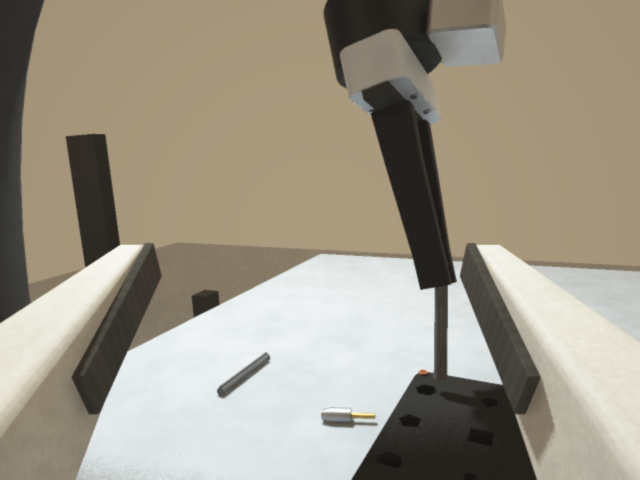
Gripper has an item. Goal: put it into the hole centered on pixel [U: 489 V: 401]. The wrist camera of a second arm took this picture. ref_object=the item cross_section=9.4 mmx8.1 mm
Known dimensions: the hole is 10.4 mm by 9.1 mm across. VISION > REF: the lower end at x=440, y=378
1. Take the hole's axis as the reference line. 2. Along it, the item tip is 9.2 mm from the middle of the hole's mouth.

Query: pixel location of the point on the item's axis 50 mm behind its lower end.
x=441, y=297
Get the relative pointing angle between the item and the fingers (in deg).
13 degrees
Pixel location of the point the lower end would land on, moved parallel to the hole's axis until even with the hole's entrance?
x=440, y=392
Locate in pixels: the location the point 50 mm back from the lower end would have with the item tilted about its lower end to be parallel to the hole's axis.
x=440, y=301
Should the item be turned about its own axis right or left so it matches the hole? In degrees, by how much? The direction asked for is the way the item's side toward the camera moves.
Can't tell exactly from this view: probably between 14 degrees left and 15 degrees right. I'd look again from closer, or from another side.
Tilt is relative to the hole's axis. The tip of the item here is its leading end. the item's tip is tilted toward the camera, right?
yes
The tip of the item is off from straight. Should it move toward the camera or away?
away
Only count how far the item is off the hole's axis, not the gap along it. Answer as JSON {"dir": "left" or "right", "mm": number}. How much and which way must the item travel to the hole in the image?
{"dir": "right", "mm": 28.7}
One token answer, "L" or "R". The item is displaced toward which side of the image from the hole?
L
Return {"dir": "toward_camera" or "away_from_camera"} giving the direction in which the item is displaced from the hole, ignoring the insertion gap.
{"dir": "away_from_camera"}
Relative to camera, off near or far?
Far
